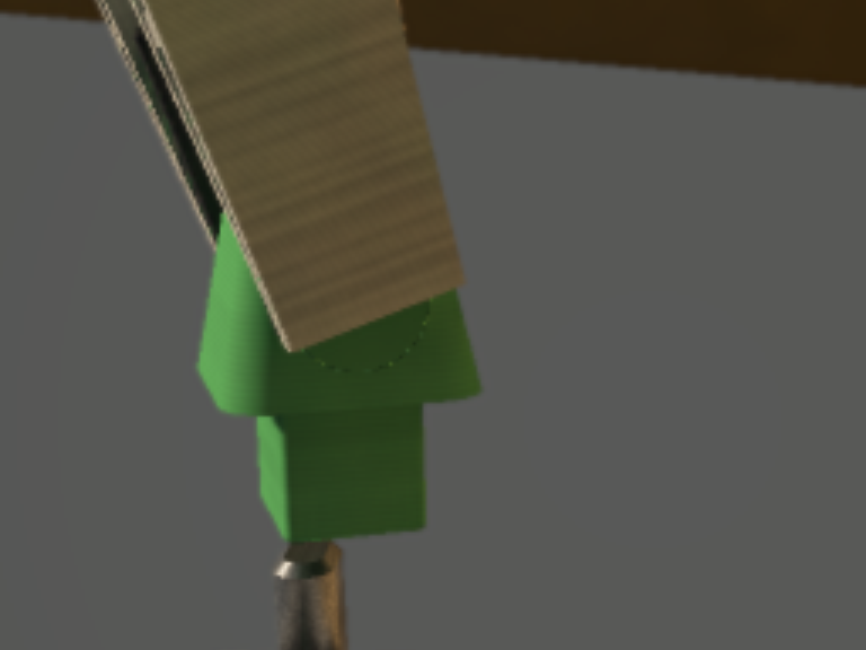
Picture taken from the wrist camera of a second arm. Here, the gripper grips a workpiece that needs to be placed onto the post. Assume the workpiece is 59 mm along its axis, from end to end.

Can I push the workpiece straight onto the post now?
No. Swing the workpiece's back end 3° toward the viewer, pivoting on its leading end. Turn it 19° clockwise, as seen from its back end. Move the workpiece 2.7 mm to the left. Then guide it straight on.

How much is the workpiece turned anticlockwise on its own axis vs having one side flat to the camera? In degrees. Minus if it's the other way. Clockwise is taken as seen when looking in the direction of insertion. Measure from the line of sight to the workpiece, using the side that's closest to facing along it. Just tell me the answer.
+10
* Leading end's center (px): (341, 513)
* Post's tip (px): (307, 549)
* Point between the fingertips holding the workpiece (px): (338, 286)
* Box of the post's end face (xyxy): [284, 535, 330, 563]
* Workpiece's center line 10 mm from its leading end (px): (336, 381)
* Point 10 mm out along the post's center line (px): (299, 421)
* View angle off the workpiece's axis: 73°
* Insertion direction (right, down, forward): [0.00, 0.96, 0.29]
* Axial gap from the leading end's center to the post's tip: 2.8 mm
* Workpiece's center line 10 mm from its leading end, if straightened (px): (334, 383)
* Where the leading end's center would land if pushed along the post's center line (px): (343, 548)
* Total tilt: 3°
